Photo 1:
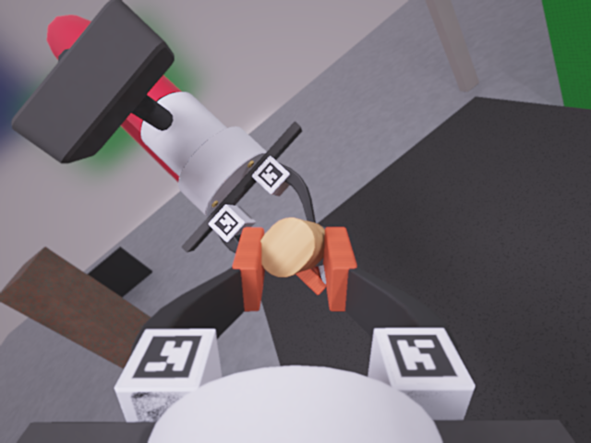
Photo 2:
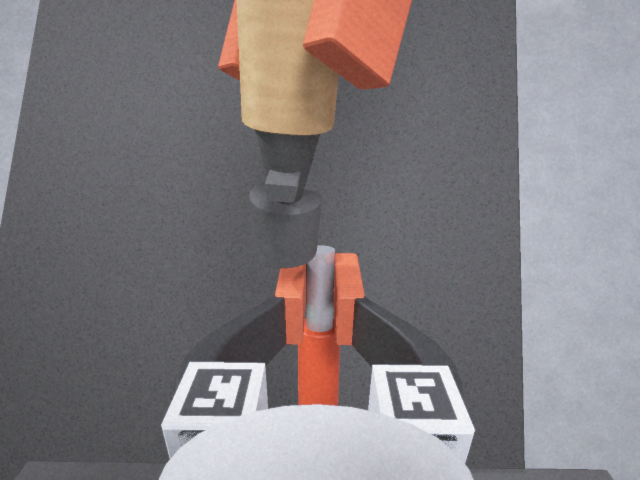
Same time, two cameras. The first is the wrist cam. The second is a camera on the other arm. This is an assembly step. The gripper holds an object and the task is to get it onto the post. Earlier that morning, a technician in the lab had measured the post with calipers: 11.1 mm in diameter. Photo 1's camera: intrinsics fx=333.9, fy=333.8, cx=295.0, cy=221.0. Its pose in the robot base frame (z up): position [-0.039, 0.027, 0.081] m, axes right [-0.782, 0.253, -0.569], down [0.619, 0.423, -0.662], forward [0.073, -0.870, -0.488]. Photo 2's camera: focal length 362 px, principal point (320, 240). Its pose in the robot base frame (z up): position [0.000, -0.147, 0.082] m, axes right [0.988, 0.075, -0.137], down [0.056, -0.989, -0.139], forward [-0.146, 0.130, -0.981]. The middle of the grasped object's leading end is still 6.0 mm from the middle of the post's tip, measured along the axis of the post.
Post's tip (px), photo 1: (330, 276)
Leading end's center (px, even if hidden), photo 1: (323, 245)
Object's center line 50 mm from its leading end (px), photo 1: (301, 246)
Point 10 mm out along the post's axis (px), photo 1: (332, 281)
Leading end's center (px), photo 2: (284, 247)
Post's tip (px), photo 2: (320, 249)
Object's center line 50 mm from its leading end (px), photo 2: (289, 90)
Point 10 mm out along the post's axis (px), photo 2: (320, 224)
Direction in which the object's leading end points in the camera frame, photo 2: [-0.08, 0.81, 0.58]
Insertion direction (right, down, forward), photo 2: [-0.01, 0.96, 0.28]
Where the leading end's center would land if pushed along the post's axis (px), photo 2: (284, 264)
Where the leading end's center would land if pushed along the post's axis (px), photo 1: (323, 243)
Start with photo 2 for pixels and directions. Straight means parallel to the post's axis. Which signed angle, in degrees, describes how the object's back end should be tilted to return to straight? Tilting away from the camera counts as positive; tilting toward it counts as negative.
+20°
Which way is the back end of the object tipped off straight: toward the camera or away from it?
The back end is tipped toward the camera.
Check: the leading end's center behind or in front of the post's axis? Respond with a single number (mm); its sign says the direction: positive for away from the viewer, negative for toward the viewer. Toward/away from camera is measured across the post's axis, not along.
-17.2
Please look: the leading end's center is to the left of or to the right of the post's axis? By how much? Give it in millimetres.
Left, 12.9 mm
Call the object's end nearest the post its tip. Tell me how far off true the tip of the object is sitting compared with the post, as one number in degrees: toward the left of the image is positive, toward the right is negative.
3°
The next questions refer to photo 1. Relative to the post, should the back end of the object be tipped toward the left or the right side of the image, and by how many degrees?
Toward the right side, 17 degrees
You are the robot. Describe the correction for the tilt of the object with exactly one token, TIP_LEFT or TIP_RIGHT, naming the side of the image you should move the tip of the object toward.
TIP_LEFT
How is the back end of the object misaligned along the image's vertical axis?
Tilted up
